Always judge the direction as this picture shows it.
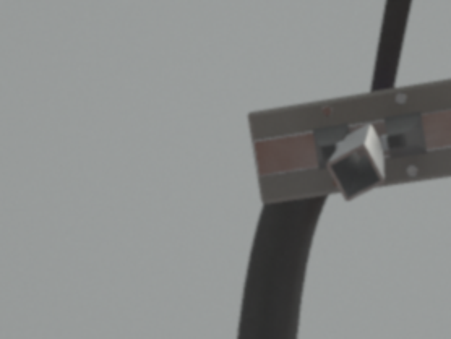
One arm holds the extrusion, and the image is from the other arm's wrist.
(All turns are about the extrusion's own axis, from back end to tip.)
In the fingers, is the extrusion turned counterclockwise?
Yes
